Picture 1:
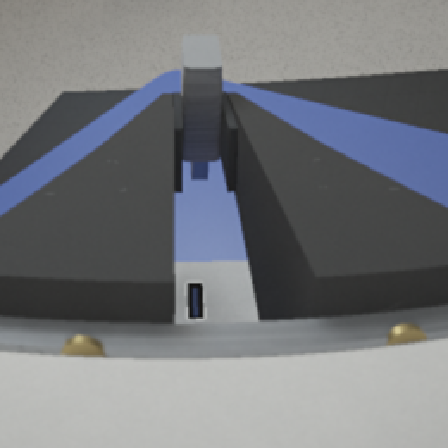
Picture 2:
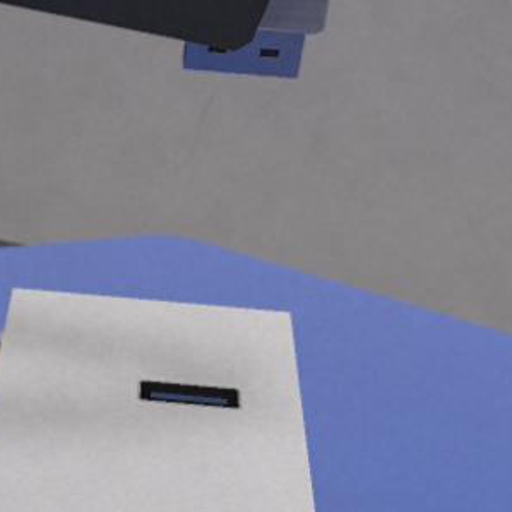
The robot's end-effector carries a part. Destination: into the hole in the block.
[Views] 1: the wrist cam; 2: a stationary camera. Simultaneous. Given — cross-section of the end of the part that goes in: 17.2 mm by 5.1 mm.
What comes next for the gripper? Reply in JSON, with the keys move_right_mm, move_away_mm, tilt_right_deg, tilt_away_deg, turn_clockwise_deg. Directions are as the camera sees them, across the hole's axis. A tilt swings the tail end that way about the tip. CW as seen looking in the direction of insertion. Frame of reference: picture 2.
{"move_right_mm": -0.2, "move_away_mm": -0.3, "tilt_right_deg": 0, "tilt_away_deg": 0, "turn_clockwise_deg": 0}
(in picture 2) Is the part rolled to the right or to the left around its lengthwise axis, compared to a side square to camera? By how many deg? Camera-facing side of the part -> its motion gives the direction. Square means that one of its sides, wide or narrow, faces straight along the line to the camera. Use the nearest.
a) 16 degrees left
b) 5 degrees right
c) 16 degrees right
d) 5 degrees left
b
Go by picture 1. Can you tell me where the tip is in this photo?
(198, 163)
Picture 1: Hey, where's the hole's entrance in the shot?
(195, 300)
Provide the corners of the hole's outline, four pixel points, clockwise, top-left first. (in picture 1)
(186, 282), (202, 282), (204, 319), (187, 319)
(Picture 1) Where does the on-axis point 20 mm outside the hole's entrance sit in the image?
(196, 261)
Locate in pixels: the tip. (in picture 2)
(239, 68)
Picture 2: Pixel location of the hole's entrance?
(189, 394)
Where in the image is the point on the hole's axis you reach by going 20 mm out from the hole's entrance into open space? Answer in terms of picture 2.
(203, 301)
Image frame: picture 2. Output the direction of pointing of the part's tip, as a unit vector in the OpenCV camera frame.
[-0.05, 0.79, 0.61]
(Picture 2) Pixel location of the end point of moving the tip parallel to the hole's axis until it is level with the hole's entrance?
(190, 393)
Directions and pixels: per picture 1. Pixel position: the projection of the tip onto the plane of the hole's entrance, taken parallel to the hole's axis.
(194, 300)
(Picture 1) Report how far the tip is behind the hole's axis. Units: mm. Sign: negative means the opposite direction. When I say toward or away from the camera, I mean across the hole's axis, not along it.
0
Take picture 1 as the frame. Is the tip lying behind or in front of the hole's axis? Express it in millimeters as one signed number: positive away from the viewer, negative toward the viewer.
0
